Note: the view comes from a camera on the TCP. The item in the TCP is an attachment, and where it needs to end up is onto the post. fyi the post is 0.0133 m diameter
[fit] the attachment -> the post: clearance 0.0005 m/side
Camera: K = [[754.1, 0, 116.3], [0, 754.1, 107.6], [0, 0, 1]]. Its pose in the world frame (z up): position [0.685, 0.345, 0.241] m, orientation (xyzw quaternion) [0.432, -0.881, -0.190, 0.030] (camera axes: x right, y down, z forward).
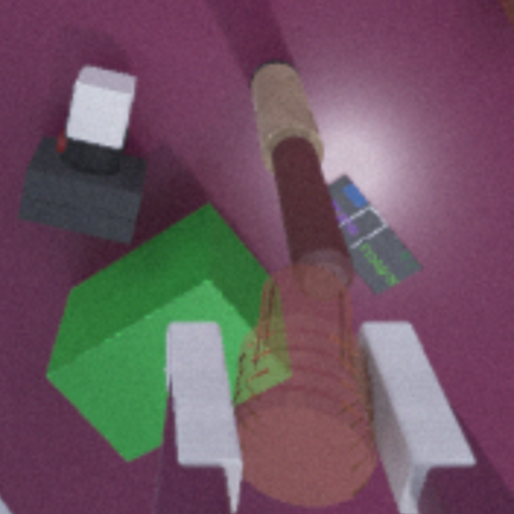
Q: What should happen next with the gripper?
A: Tilt the attachment's rear end 9° to the right, pivoting on its leading end. Move the attachment 4.7 mm to the right and 5.1 mm further from the camera. Then guide it straight on.

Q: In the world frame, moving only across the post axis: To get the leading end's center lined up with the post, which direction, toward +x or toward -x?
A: -x

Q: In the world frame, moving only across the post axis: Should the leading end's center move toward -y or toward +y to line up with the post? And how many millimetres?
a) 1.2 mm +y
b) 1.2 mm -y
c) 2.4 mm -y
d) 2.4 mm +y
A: c

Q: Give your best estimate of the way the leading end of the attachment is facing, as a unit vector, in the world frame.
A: [-0.03, -0.15, -0.99]

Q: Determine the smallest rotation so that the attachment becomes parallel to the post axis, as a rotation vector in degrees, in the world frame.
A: [9, -2, 0]
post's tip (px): (325, 280)
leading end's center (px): (305, 298)
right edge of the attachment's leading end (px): (350, 295)
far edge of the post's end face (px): (329, 297)
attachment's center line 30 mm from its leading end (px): (301, 413)
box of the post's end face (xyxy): [303, 262, 346, 298]
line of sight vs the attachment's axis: 38°
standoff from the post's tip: 12.5 mm
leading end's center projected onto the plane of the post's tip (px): (298, 264)
